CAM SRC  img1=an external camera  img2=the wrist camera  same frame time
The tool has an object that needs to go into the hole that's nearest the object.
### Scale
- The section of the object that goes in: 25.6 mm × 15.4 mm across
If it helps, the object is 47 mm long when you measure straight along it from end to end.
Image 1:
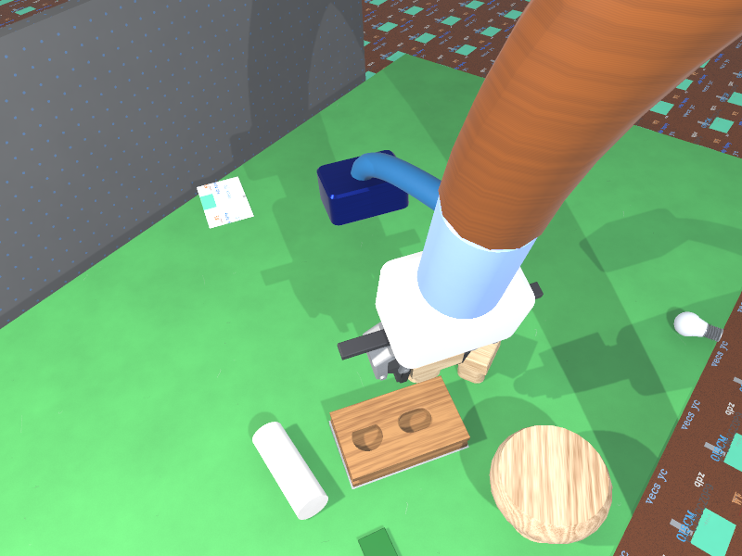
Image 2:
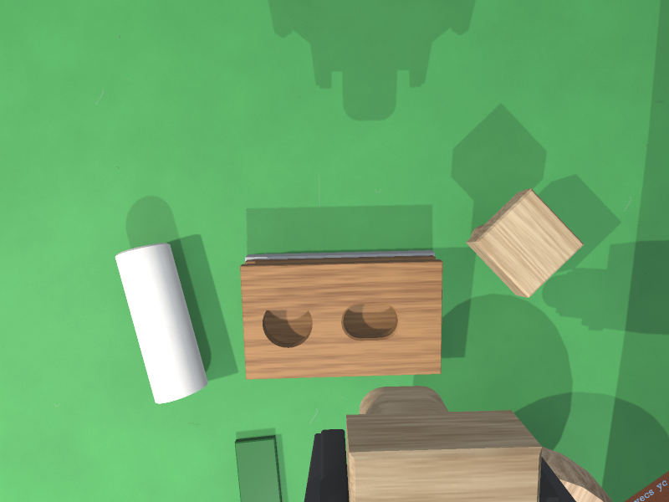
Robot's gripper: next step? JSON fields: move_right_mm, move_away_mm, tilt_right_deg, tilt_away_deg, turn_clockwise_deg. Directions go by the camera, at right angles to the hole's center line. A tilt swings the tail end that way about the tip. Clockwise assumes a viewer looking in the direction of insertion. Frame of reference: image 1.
{"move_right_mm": 0.0, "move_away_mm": 0.0, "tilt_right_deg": 0, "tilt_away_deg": 0, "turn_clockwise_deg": 0}
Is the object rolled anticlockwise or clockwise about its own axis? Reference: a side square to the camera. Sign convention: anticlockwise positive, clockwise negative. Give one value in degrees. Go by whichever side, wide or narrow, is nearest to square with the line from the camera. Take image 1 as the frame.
+31
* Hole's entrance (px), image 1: (415,419)
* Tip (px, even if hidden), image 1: (423,371)
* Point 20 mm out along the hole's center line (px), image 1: (416,409)
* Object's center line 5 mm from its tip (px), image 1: (423,368)
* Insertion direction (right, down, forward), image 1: [-0.01, 0.59, 0.81]
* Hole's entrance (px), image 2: (370,321)
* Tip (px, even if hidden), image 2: (401,409)
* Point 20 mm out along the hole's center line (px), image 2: (375,335)
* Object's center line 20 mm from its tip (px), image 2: (415,450)
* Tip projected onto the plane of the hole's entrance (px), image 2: (370,321)
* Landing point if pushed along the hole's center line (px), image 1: (415,419)
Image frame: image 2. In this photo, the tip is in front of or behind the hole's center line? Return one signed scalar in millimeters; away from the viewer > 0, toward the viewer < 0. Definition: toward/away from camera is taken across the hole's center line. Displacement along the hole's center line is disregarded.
0.0
